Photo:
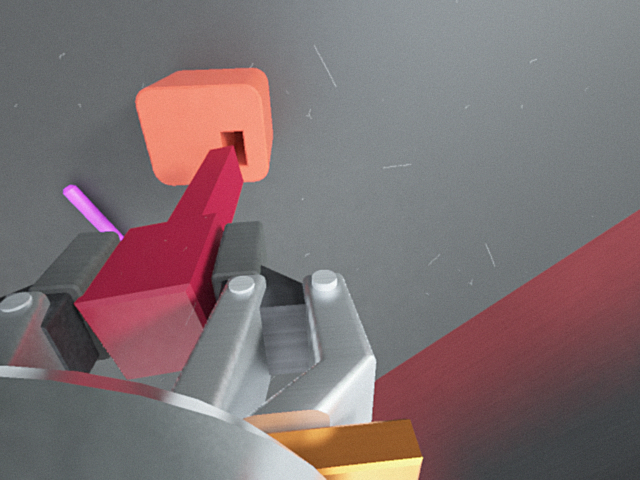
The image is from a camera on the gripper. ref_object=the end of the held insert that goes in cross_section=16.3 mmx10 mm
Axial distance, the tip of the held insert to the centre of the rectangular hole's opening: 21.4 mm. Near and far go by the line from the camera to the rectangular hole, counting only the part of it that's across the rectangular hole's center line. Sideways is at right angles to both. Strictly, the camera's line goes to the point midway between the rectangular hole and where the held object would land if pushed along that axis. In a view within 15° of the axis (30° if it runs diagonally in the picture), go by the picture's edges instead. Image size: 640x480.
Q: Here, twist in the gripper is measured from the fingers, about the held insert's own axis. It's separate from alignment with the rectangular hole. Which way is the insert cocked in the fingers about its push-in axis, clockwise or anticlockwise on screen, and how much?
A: anticlockwise, 8°

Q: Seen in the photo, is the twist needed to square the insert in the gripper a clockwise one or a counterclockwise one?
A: It's a clockwise twist.

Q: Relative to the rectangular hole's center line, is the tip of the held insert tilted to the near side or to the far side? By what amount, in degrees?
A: Near side, 1°

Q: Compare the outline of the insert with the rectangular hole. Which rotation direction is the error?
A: Counterclockwise

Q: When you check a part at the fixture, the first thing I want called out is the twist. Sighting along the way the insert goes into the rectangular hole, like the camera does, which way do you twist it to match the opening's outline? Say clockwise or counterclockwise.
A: clockwise

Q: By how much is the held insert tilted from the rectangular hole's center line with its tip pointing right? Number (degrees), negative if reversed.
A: 0

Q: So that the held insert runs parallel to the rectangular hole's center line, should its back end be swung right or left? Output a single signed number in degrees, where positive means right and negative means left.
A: 0

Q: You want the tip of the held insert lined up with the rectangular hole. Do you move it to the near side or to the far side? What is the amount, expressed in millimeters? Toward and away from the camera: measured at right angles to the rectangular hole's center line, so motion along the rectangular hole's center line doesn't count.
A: 0.0 mm

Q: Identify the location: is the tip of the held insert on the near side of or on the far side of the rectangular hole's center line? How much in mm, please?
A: 0.0 mm

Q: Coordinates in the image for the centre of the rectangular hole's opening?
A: (233,149)

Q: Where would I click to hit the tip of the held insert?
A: (227,164)

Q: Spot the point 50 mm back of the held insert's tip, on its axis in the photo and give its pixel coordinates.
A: (204,220)

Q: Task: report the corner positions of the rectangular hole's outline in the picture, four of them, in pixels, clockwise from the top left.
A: (219,132), (242,131), (247,165), (225,166)

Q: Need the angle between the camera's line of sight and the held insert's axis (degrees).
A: 22°

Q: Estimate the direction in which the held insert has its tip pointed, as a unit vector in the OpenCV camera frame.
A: [-0.06, -0.53, 0.85]

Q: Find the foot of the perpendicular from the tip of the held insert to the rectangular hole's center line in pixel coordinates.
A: (227,164)
